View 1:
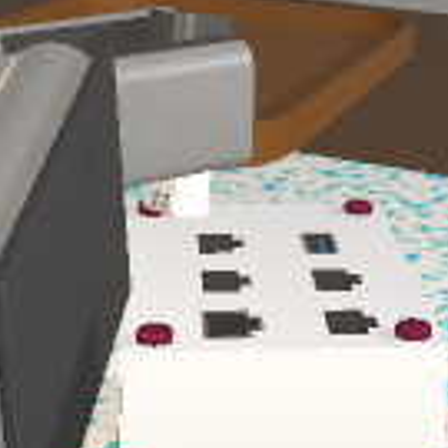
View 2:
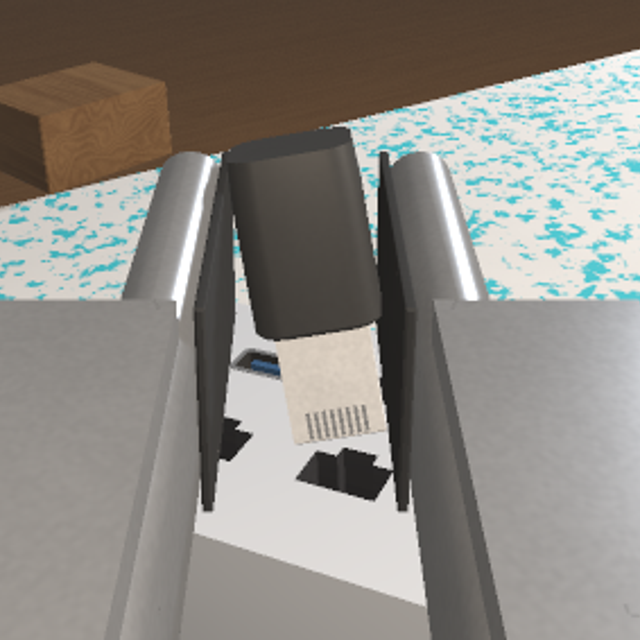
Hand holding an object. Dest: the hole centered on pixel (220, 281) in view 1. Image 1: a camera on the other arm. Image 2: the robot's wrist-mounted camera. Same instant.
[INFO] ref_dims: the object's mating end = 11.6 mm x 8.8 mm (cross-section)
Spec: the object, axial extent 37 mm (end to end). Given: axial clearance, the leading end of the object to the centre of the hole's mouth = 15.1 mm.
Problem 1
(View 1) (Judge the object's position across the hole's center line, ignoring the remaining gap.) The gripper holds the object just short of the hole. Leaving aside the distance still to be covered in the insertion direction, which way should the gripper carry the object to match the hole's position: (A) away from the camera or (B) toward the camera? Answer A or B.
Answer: A

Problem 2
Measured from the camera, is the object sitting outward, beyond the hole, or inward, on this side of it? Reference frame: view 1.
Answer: Inward
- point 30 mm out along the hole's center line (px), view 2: (335, 282)

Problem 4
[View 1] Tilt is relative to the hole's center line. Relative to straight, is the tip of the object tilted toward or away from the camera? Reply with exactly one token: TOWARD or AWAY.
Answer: TOWARD

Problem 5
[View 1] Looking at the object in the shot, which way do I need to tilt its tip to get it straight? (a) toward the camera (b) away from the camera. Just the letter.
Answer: b
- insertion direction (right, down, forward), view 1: [-0.05, 0.99, 0.14]

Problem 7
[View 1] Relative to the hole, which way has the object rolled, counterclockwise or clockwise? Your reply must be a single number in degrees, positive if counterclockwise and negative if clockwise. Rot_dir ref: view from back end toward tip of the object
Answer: +26.3

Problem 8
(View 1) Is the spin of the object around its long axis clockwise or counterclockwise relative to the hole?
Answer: counterclockwise
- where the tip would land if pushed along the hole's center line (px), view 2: (345, 525)
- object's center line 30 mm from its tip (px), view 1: (188, 51)

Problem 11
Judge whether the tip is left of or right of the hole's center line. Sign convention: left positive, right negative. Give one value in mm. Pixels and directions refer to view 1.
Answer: +9.1

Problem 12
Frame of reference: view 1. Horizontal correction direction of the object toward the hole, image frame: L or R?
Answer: R

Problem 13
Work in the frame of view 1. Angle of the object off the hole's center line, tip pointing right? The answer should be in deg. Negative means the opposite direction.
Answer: -3.4
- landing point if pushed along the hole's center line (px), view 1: (172, 289)
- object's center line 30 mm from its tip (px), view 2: (299, 200)
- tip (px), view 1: (174, 211)
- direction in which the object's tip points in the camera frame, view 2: [0.17, 0.97, 0.16]
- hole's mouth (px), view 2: (344, 475)
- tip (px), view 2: (340, 426)
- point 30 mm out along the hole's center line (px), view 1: (225, 128)

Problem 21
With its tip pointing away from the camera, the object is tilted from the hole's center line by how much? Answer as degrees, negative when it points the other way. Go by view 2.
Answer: -7.7

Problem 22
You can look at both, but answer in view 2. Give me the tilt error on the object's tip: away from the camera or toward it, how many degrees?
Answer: Toward the camera, 7.7°

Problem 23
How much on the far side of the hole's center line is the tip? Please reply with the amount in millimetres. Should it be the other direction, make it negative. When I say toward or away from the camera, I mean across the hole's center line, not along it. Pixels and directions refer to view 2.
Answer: -10.3

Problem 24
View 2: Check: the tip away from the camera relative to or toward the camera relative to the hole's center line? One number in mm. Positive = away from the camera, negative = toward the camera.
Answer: -10.3
